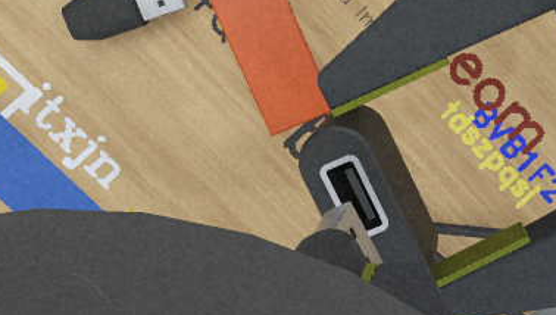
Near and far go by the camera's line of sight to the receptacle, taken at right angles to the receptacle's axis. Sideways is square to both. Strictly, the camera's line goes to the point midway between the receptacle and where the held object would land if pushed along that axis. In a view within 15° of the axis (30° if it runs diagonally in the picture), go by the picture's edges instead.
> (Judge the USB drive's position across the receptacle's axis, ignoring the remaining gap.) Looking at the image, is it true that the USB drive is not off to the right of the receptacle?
No
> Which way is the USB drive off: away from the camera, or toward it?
away
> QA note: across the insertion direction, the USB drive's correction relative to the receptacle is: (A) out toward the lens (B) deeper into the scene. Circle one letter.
A
